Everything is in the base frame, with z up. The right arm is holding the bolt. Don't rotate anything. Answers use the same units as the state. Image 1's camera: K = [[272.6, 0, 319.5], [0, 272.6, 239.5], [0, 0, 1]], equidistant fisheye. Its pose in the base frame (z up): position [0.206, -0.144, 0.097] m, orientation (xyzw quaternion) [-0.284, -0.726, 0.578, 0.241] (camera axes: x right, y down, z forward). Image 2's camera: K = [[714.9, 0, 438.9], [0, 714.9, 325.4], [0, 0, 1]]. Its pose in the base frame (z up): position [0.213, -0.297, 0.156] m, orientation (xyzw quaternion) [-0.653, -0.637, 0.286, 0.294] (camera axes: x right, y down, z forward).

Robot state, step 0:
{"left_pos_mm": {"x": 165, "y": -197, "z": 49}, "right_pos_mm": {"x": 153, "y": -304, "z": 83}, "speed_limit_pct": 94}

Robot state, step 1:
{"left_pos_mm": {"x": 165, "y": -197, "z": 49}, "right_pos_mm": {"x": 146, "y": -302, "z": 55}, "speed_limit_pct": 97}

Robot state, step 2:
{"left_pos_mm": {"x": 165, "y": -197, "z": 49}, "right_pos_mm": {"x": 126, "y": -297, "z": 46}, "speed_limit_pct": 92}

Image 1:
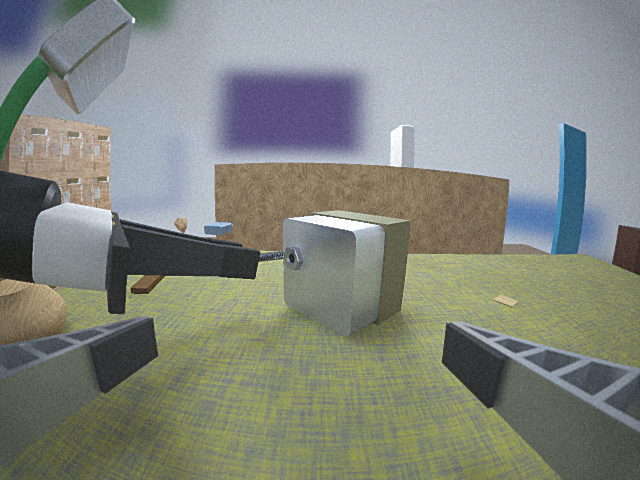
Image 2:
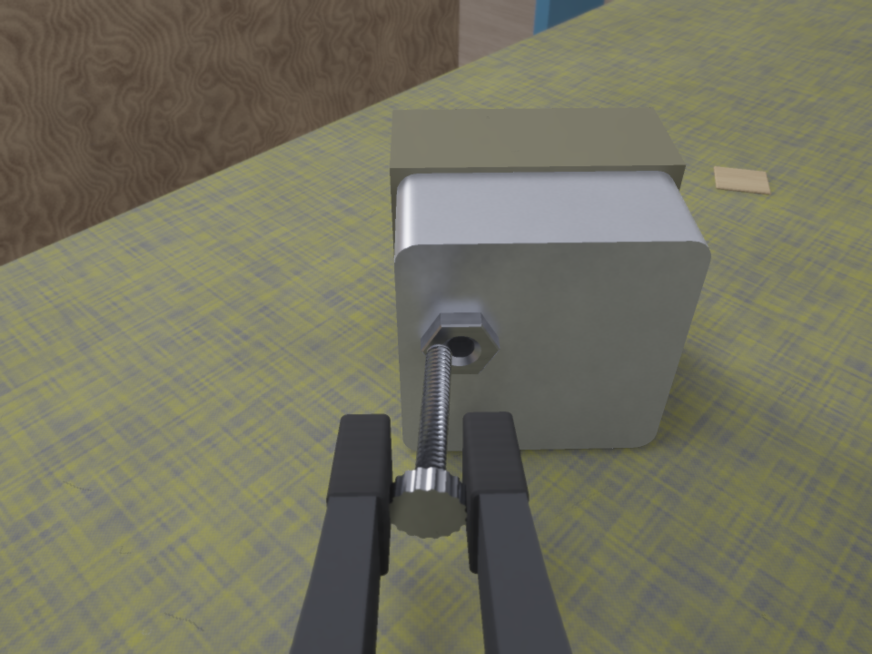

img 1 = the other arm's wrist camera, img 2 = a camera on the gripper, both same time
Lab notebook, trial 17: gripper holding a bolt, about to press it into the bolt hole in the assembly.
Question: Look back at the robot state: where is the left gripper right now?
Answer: {"x": 165, "y": -197, "z": 49}

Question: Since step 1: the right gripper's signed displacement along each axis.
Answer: {"x": -20, "y": 5, "z": -9}

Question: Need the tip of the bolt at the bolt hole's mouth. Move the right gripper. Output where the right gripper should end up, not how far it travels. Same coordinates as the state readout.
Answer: {"x": 123, "y": -292, "z": 44}

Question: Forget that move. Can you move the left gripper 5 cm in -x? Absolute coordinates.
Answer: {"x": 115, "y": -197, "z": 49}
